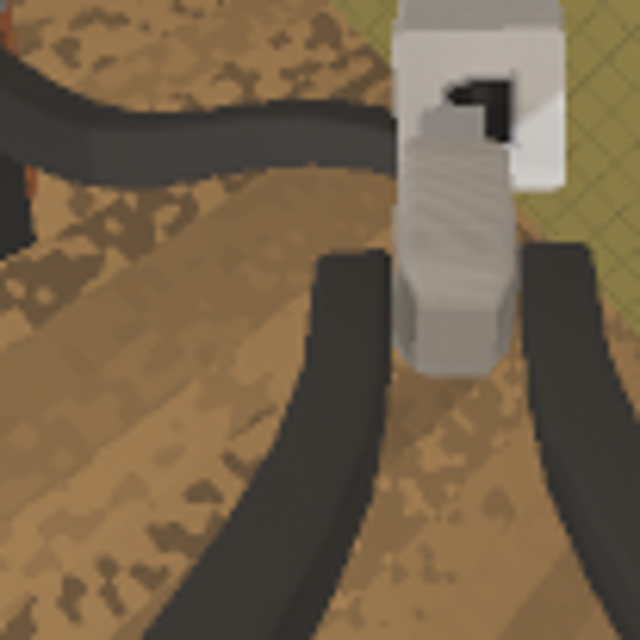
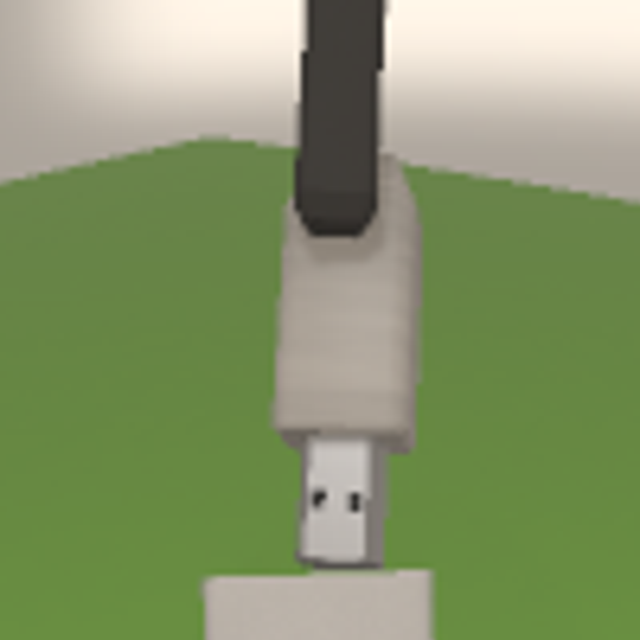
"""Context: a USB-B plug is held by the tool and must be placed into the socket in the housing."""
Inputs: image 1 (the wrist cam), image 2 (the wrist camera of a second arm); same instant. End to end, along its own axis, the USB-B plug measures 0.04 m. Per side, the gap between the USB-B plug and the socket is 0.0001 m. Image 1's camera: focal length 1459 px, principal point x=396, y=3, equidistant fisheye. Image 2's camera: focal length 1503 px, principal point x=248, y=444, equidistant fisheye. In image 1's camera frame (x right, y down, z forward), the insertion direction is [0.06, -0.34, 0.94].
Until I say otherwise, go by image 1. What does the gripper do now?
Tilt the USB-B plug's tail end 3 degrees left and 5 degrees towards the camera, pivoting on its leading end. Twist it 7 degrees counterclockwise, as seen from its tail end. Shift the USB-B plug 0.36 cm right and 0.23 cm towards the camera. Then guide it straight in.
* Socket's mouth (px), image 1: x=480, y=112
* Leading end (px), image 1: x=450, y=132
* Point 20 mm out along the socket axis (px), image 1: x=478, y=189
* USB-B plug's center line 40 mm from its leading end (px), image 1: x=454, y=340
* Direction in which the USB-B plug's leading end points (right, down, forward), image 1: [0.02, -0.43, 0.90]
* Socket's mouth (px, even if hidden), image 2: x=317, y=580
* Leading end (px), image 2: x=337, y=565
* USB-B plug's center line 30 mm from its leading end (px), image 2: x=354, y=264
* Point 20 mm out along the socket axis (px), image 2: x=310, y=379
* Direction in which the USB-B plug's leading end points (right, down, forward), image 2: [-0.07, 0.98, -0.18]
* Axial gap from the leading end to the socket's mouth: 0.11 cm
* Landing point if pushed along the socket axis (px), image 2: x=338, y=577
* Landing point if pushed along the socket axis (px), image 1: x=450, y=128
